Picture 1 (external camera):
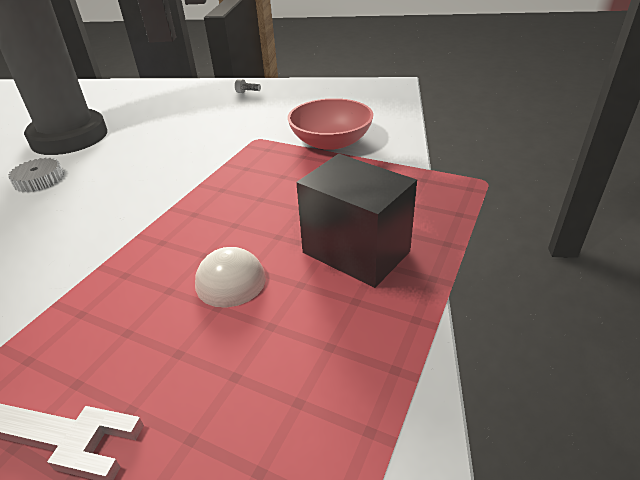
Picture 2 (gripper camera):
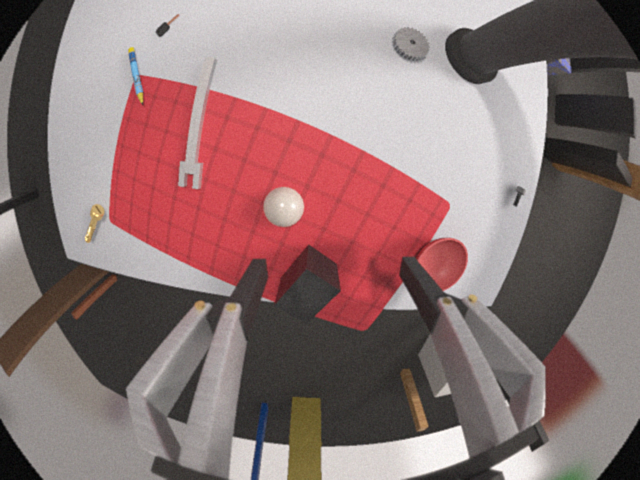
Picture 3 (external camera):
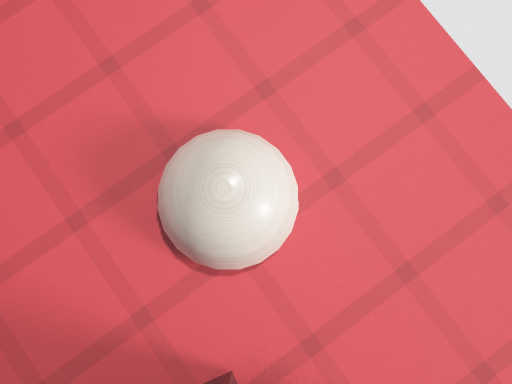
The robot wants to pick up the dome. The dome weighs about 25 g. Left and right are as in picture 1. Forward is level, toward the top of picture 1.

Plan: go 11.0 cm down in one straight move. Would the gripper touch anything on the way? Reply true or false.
false
